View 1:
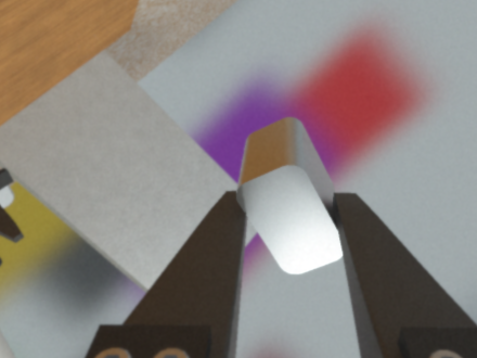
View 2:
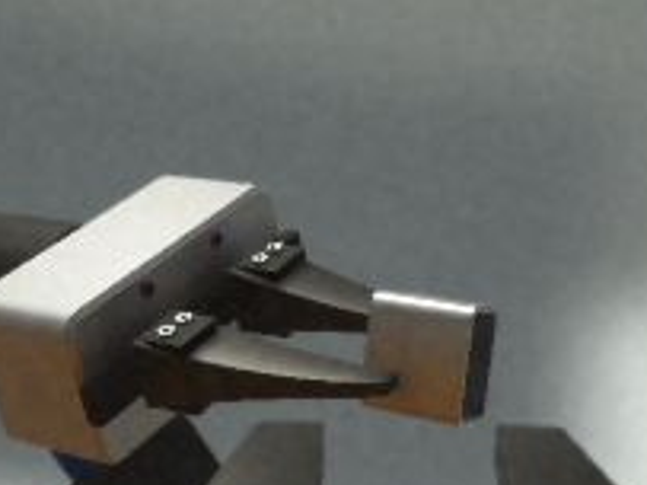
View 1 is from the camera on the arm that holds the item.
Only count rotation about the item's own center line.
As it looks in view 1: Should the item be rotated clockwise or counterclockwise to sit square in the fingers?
Clockwise

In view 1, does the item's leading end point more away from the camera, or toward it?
Away
